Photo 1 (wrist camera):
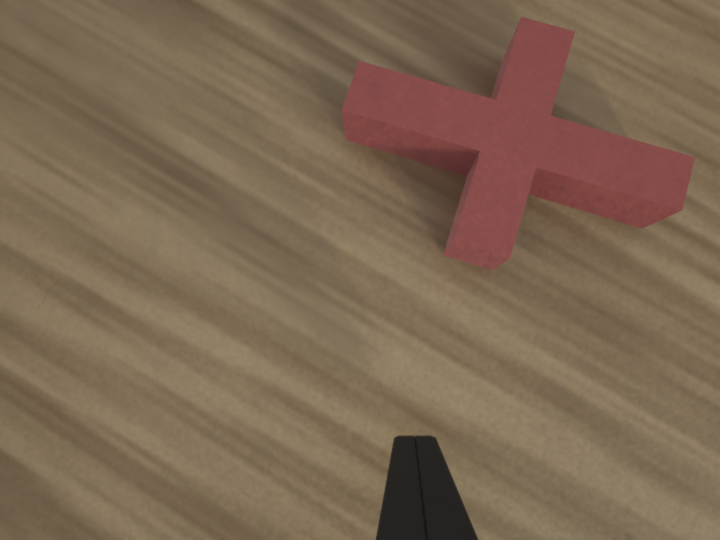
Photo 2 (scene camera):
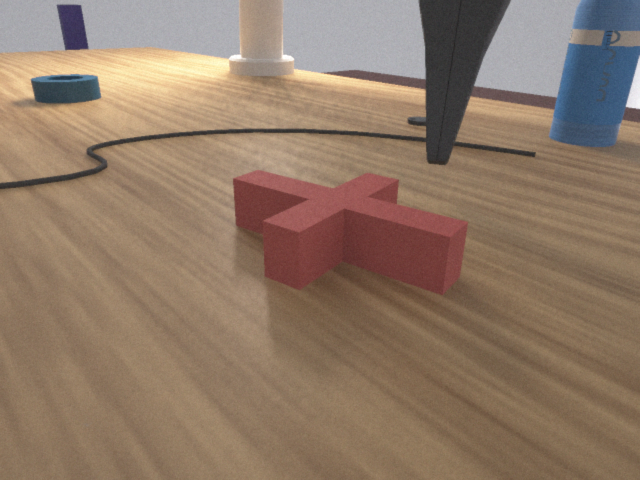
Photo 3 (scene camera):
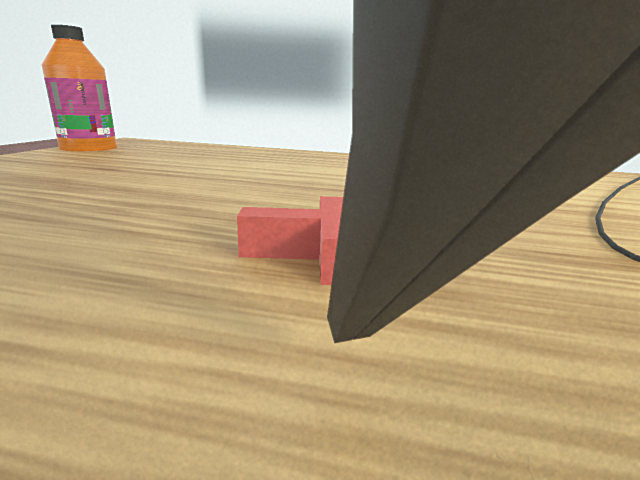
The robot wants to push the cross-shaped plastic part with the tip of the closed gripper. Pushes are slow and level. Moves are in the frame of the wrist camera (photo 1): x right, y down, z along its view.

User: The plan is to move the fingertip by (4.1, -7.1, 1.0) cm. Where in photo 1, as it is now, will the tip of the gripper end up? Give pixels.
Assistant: (557, 172)

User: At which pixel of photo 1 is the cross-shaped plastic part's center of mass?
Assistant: (506, 147)

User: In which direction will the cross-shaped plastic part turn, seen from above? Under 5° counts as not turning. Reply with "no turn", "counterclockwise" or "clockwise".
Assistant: counterclockwise
